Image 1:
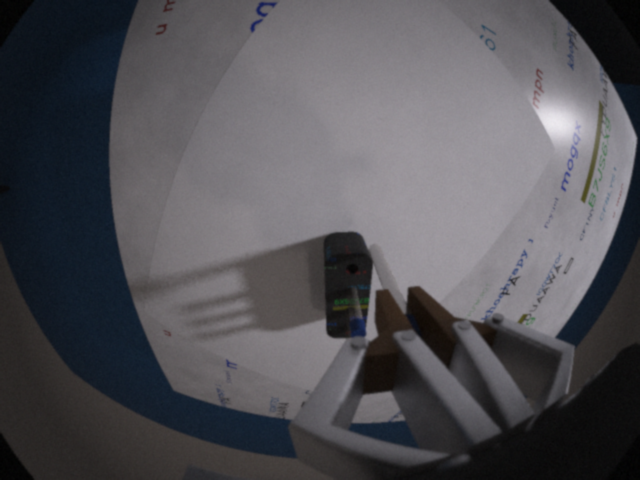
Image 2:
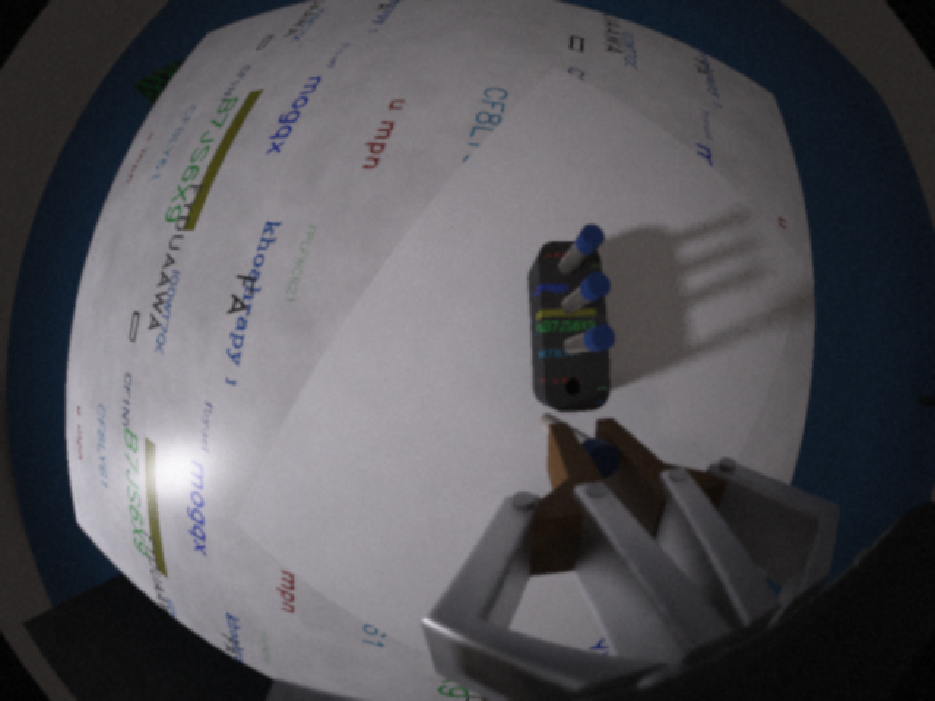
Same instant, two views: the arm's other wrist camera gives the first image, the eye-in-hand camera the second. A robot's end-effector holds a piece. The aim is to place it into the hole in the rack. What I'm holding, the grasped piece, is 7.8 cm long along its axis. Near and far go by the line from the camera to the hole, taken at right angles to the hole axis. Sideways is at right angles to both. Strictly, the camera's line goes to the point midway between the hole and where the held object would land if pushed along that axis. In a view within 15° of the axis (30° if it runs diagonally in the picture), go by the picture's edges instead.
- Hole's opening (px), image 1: [352, 269]
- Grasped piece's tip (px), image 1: [374, 248]
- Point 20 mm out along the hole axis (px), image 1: [355, 286]
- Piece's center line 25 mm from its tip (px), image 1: [382, 268]
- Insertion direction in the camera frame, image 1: [0.00, -0.44, 0.90]
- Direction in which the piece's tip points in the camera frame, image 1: [0.00, -0.44, 0.90]
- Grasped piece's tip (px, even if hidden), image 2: [546, 421]
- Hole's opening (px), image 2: [573, 386]
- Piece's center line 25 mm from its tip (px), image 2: [558, 429]
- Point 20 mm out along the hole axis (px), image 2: [586, 388]
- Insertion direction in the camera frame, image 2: [0.03, 0.06, 1.00]
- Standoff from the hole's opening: 1.1 mm
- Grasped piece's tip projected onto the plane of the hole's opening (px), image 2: [546, 420]
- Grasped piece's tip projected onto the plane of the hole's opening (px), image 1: [373, 248]
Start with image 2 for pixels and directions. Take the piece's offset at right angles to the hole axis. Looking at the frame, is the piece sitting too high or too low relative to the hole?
Too low
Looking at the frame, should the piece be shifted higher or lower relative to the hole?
Higher
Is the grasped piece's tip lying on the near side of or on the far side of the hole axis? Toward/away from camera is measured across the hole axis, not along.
Near side
